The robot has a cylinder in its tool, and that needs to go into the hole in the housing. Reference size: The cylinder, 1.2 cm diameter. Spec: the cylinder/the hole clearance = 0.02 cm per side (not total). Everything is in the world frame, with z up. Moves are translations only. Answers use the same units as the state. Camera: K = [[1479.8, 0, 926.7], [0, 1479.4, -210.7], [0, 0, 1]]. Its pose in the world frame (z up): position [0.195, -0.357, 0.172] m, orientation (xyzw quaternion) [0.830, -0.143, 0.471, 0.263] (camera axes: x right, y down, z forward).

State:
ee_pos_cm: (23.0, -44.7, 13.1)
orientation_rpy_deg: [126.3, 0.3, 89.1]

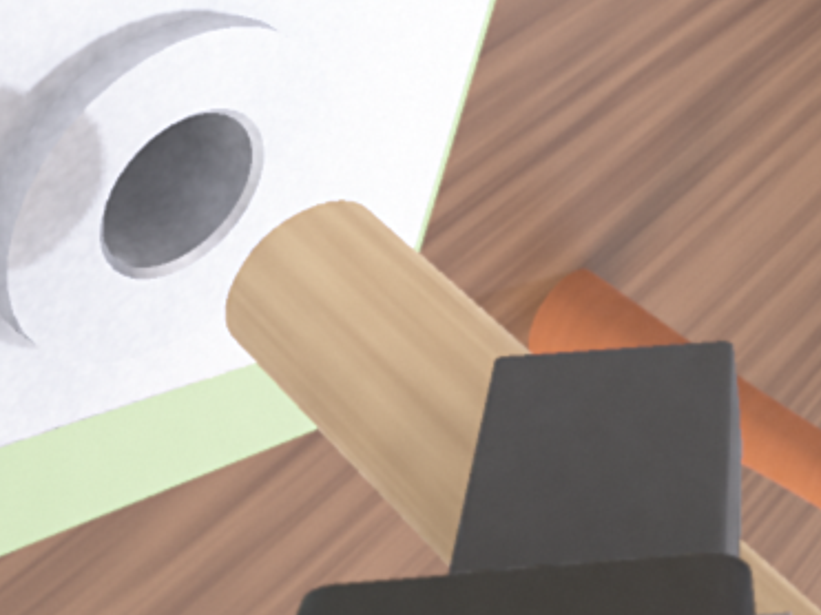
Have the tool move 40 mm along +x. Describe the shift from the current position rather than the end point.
(4.0, 0.0, 0.0)
